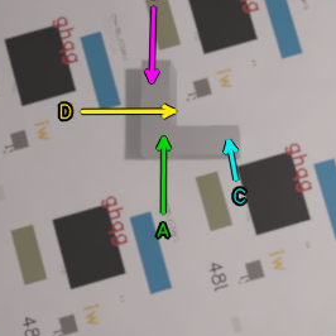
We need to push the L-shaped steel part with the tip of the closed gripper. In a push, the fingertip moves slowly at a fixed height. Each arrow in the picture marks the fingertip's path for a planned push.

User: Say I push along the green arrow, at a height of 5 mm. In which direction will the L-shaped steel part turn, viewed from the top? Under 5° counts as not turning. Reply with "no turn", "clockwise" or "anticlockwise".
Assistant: clockwise
